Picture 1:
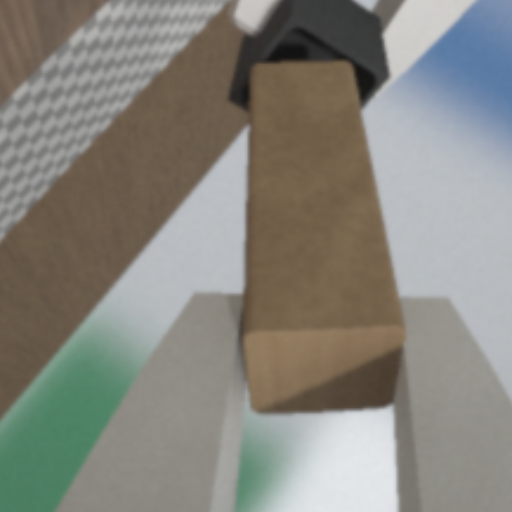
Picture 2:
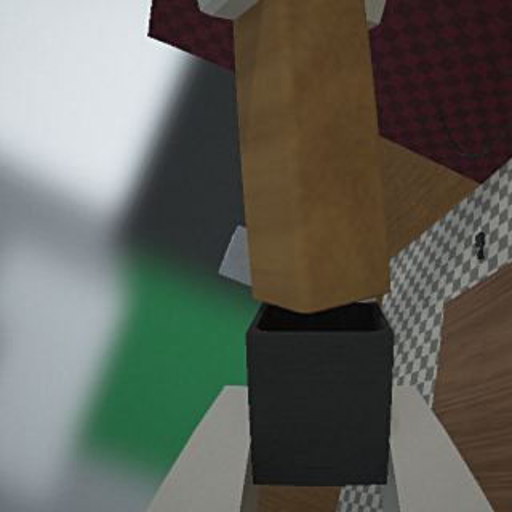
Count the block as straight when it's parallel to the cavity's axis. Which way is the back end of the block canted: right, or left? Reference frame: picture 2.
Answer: It's canted left.
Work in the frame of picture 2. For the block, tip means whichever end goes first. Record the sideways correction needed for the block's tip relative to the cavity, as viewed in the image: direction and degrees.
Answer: Left, 5°
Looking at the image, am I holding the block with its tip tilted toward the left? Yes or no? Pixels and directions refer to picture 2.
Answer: No
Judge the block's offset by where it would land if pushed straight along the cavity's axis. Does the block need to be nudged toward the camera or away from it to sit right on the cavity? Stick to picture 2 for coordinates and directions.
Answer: Toward it
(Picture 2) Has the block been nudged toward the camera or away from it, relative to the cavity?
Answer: Away from it
